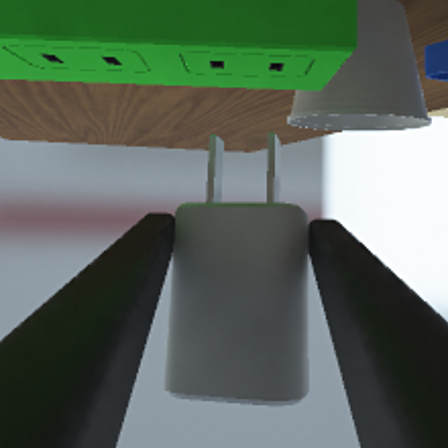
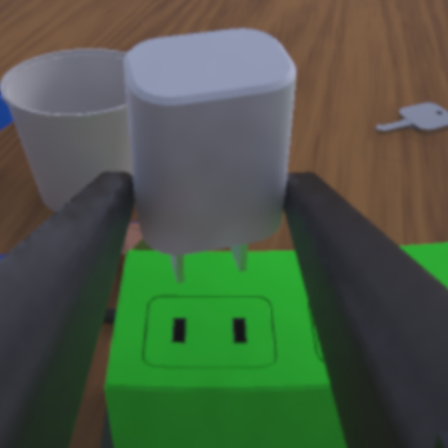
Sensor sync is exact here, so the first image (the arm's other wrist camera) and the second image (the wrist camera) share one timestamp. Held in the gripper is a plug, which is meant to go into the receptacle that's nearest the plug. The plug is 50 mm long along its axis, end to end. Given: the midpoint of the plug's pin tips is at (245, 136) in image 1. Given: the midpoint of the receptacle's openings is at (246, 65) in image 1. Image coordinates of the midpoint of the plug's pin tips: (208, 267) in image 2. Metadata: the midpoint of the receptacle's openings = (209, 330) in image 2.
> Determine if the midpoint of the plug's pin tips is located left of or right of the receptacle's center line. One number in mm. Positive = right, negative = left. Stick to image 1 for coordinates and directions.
0.2

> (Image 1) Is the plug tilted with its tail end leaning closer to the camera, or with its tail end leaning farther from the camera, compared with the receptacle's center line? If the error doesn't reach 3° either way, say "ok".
closer

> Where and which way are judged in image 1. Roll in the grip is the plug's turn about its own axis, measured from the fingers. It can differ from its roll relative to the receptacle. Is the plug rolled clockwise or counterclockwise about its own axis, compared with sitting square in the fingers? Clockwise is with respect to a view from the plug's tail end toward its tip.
counterclockwise

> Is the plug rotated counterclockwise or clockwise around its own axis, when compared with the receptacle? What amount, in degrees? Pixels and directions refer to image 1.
counterclockwise, 14.0°

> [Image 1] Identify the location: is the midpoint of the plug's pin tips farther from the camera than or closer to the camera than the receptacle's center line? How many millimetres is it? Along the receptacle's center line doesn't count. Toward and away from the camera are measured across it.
farther, 4.0 mm

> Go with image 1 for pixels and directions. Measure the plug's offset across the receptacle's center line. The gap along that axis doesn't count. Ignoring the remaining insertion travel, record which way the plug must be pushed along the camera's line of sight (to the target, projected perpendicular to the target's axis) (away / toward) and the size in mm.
Toward, 4.0 mm
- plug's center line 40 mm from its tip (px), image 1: (238, 337)
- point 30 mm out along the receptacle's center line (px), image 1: (241, 208)
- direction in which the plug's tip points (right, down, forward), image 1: [0.03, -0.94, 0.34]
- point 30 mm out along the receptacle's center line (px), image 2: (210, 219)
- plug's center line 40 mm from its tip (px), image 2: (208, 109)
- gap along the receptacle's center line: 14.8 mm
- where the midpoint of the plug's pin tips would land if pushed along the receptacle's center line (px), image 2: (208, 317)
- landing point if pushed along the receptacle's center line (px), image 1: (247, 69)

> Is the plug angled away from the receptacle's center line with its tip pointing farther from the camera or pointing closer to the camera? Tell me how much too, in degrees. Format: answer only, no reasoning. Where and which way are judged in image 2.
farther, 9.0°
